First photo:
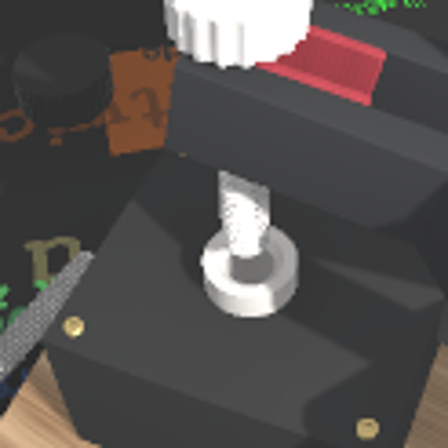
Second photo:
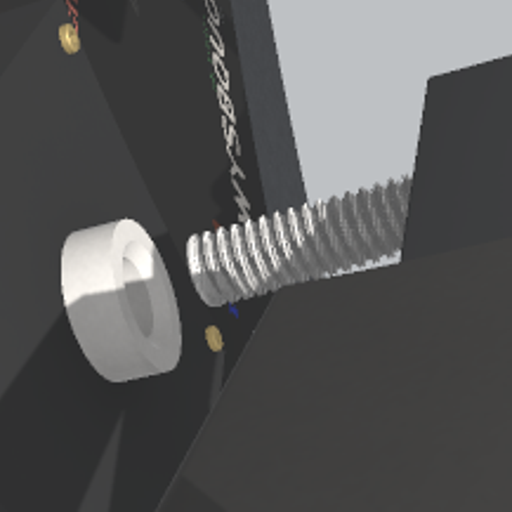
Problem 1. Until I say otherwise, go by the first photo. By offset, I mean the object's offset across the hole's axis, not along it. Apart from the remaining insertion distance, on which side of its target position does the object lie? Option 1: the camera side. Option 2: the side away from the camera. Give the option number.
1
